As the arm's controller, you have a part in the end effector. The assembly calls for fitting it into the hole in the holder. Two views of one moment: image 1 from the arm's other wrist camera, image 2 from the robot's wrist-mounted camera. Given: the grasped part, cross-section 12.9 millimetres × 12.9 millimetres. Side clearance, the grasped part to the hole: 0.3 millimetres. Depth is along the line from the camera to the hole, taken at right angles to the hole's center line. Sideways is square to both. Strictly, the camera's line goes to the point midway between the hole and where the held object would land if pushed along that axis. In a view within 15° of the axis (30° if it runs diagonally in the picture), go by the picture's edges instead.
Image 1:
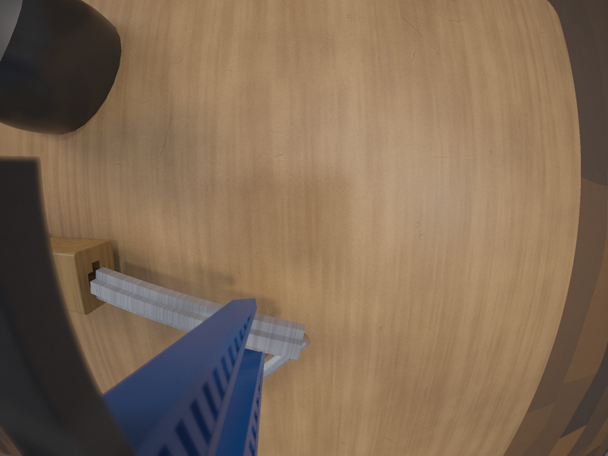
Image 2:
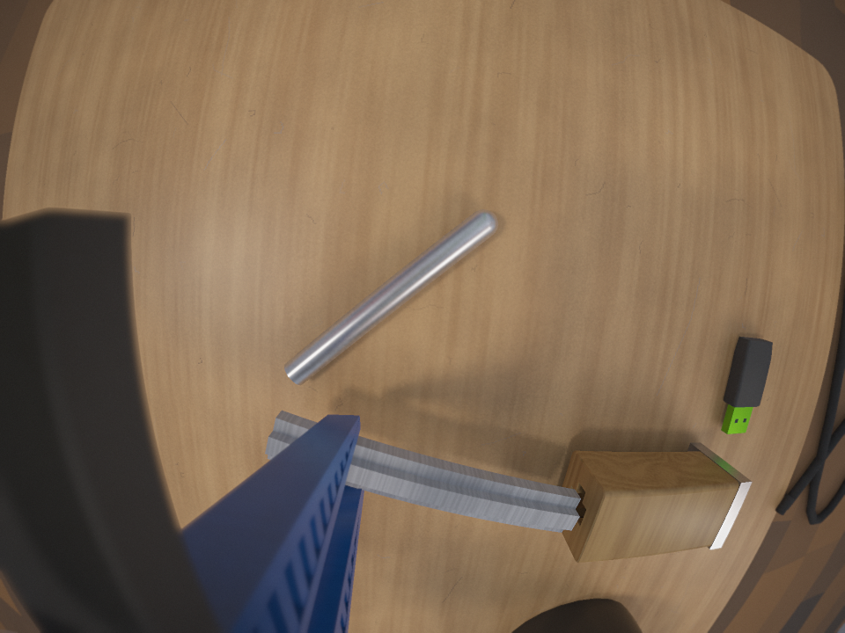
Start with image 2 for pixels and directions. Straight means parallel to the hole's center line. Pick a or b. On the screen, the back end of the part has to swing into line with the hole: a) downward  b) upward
a
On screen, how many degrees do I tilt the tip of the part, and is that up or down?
8°, up
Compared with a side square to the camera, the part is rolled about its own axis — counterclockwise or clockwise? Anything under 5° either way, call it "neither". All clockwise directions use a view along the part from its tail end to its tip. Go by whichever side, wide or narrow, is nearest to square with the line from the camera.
clockwise
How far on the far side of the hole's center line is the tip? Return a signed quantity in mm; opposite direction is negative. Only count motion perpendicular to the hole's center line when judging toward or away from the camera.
-4.2
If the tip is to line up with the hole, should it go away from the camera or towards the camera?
away
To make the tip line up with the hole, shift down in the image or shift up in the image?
up
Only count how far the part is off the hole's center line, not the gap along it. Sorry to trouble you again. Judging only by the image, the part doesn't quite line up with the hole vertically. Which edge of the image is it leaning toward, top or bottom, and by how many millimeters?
Bottom, 1.8 mm
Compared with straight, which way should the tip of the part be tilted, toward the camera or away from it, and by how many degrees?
Toward the camera, 7°
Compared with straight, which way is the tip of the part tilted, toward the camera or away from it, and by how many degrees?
Away from the camera, 7°
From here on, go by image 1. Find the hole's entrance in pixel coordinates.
[98, 276]
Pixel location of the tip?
[99, 282]
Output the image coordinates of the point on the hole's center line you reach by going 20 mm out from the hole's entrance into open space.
[133, 280]
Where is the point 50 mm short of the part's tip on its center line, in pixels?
[203, 318]
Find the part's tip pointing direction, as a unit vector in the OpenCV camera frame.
[-0.98, -0.22, -0.01]
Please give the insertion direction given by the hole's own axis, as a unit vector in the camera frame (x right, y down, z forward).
[-1.00, -0.03, 0.01]
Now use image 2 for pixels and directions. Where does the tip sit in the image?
[568, 511]
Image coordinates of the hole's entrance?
[575, 505]
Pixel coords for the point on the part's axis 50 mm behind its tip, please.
[408, 476]
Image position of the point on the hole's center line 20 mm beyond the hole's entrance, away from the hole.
[516, 504]
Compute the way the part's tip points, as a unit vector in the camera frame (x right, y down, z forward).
[0.95, 0.31, 0.08]
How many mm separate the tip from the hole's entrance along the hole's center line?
4.4 mm
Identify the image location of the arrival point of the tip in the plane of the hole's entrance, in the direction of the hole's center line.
[581, 511]
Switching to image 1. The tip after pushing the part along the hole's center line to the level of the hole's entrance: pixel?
[92, 281]
